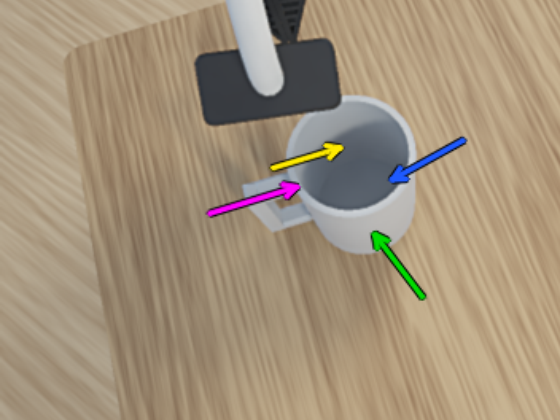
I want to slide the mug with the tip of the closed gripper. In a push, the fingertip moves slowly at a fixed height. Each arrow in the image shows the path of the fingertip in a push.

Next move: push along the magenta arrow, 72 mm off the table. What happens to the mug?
It slides along with almost no turn.
